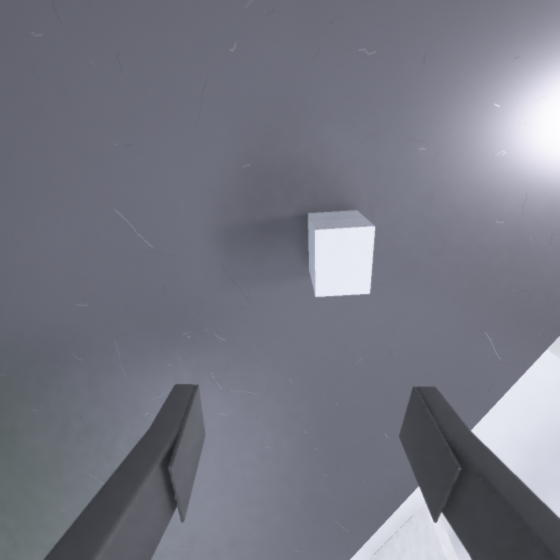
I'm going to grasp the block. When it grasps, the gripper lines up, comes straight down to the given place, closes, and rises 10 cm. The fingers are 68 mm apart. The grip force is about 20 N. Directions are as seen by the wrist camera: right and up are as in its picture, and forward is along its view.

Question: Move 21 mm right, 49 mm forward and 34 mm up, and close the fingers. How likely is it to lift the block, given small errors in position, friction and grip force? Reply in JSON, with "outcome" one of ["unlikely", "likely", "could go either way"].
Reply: {"outcome": "unlikely"}

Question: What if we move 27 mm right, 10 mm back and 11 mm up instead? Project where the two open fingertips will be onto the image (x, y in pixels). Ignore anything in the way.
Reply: [284, 390] and [508, 392]

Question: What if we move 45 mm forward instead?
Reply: [226, 369] and [366, 371]

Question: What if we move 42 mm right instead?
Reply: [328, 410] and [529, 412]

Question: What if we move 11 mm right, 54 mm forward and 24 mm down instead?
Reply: [250, 410] and [381, 411]
